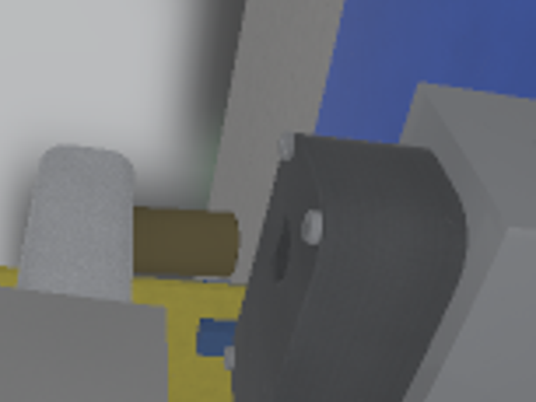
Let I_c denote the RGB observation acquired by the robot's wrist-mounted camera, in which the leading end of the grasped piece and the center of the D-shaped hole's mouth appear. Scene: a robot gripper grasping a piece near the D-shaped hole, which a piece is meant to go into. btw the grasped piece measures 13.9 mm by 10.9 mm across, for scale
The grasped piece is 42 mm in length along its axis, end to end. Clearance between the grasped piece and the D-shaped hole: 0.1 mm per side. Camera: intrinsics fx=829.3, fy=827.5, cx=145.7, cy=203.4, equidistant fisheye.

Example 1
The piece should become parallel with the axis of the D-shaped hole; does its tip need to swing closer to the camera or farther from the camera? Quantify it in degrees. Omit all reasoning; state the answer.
closer, 3 degrees
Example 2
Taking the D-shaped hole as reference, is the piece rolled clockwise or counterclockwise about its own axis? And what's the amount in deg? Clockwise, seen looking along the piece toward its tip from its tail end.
counterclockwise, 2 degrees
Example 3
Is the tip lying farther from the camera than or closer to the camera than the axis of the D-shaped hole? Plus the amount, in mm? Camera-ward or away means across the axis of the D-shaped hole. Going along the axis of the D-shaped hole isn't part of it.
Can't tell exactly from this view: probably between 10 mm closer and 3 mm farther. I'd look again from closer, or from another side.
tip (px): (230, 244)
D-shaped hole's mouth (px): (279, 248)
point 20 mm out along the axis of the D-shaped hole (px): (188, 241)
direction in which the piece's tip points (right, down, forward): [0.99, 0.06, 0.16]
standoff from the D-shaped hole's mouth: 11 mm
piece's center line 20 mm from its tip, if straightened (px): (137, 237)
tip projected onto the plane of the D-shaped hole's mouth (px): (279, 248)
